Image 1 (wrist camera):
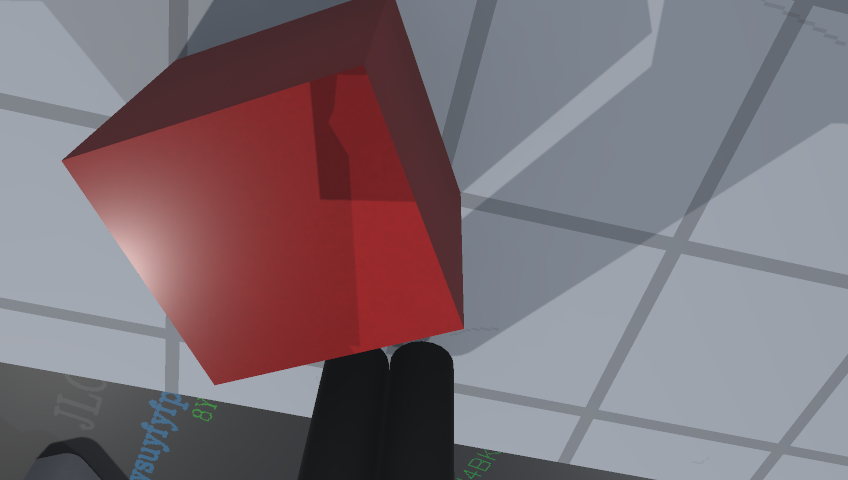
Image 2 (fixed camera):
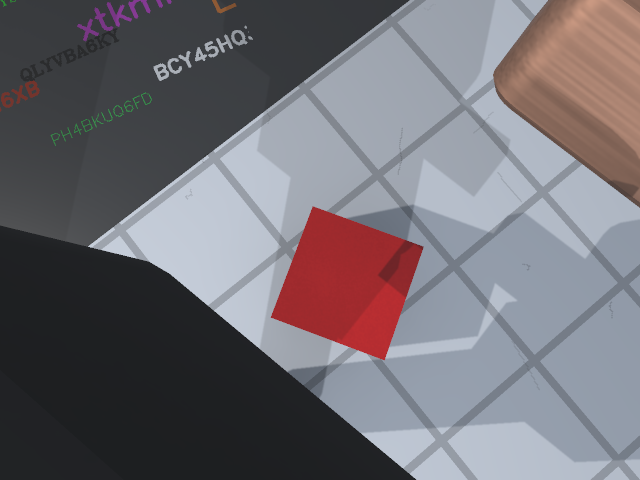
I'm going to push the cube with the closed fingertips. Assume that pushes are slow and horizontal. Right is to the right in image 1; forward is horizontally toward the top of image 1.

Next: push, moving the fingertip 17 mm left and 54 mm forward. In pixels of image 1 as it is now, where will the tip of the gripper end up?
(280, 136)

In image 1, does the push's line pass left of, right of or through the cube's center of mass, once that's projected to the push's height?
Left of it

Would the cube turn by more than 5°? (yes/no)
yes
